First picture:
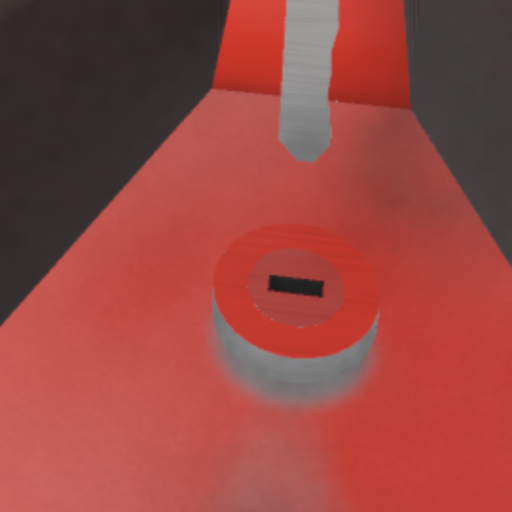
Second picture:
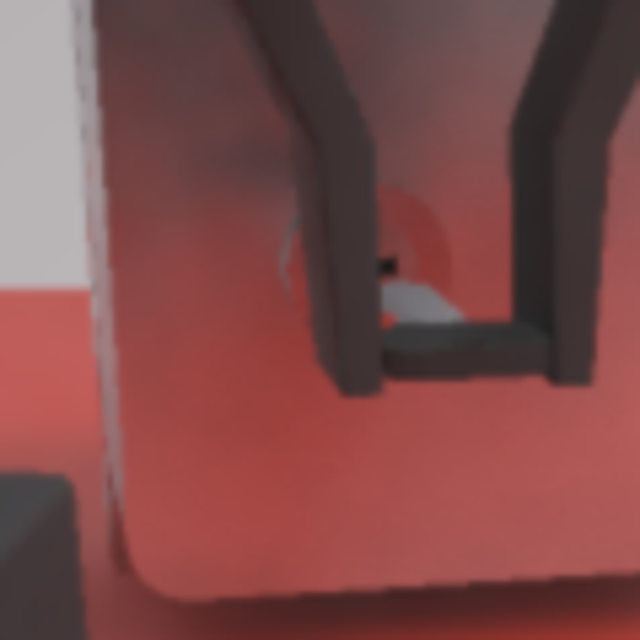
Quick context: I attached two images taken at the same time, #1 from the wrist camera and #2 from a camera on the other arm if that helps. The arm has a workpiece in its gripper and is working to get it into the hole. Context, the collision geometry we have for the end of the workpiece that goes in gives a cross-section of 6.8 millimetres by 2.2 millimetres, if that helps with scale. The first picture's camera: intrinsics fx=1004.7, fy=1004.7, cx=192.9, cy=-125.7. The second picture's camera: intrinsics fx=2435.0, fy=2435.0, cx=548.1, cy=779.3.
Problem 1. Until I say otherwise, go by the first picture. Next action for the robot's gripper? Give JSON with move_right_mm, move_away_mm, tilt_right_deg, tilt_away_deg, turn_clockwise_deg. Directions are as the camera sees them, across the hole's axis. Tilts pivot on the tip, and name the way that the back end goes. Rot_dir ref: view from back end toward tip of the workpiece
{"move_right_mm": 0.0, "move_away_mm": 0.0, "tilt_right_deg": 0, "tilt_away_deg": 0, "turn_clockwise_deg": 0}
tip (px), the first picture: (305, 155)
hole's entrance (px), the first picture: (295, 286)
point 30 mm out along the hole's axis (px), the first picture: (309, 106)
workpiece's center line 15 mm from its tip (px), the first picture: (313, 55)
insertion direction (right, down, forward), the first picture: [-0.01, 0.90, 0.44]
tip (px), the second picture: (396, 292)
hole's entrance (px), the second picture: (369, 268)
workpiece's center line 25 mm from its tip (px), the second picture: (430, 324)
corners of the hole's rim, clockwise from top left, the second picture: (341, 258), (396, 256), (397, 277), (342, 279)
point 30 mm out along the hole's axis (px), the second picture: (406, 301)
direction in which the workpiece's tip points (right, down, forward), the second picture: [-0.21, -0.33, 0.92]
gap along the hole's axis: 22.5 mm
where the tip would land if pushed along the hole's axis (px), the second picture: (369, 268)
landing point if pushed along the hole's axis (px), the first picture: (295, 286)
